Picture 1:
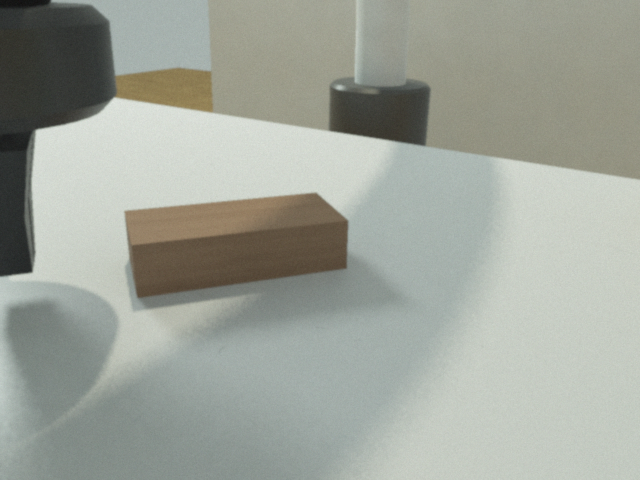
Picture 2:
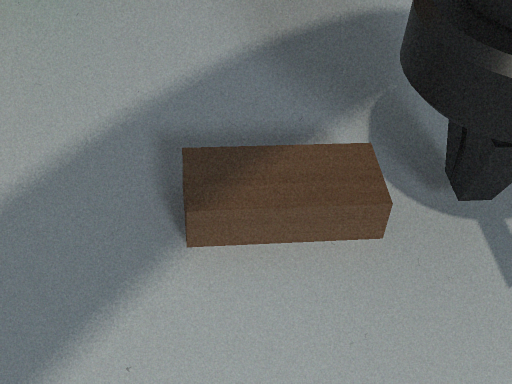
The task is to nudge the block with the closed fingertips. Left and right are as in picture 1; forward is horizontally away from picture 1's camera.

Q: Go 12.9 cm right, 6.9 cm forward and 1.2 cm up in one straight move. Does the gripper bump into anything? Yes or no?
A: Yes
